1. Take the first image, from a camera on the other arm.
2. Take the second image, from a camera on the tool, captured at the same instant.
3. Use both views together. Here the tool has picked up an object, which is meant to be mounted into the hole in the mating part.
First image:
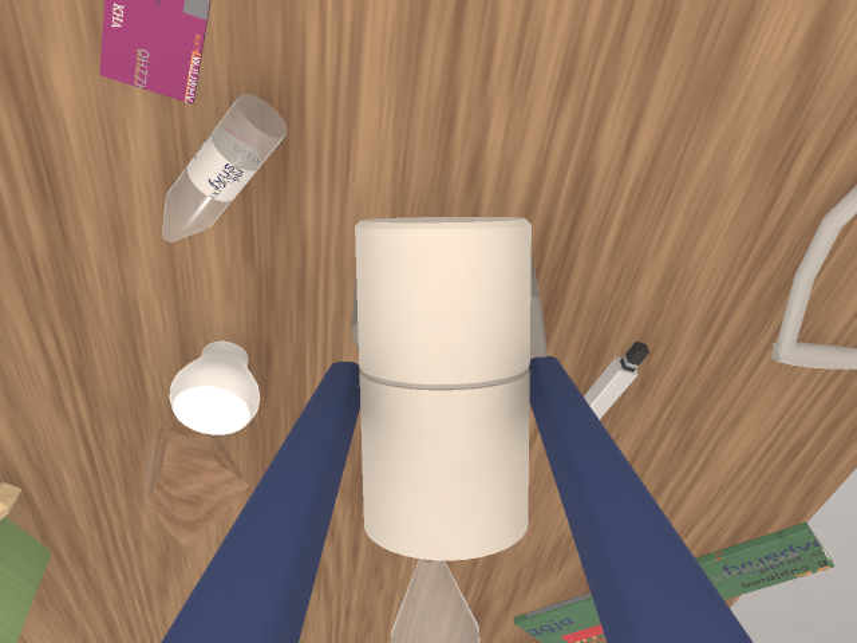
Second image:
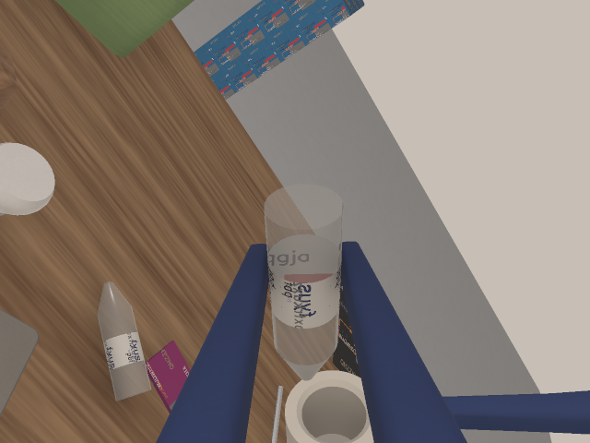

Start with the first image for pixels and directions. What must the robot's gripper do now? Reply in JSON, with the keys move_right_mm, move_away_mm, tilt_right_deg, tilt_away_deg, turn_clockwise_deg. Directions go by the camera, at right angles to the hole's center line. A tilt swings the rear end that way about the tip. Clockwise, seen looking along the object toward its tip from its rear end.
{"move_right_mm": 2.5, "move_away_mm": -7.4, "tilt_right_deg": -2, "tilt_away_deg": 1, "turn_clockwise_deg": 0}

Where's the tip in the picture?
(431, 557)

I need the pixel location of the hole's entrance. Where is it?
(445, 519)

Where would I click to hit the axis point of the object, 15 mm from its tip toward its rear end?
(435, 637)

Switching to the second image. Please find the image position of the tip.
(306, 374)

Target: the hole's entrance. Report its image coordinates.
(334, 410)

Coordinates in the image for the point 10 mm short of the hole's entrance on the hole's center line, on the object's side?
(334, 386)

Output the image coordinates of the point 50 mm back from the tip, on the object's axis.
(303, 216)

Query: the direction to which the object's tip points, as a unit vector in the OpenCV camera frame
[0.02, 0.80, 0.60]

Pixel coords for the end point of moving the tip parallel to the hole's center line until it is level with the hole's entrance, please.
(307, 399)

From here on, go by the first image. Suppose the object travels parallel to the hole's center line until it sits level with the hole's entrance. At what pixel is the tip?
(430, 500)

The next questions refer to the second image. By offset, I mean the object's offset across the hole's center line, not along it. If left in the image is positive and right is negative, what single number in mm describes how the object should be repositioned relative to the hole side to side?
-7.1 mm
